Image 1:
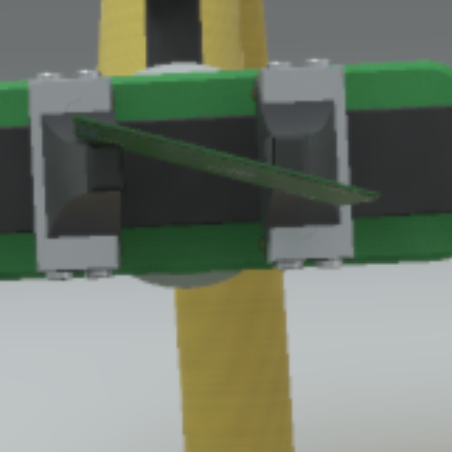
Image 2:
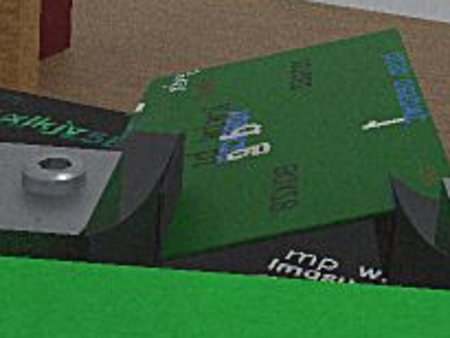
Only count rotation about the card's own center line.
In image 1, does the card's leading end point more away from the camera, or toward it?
Toward

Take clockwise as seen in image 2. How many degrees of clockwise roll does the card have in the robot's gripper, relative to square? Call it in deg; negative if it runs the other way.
-17
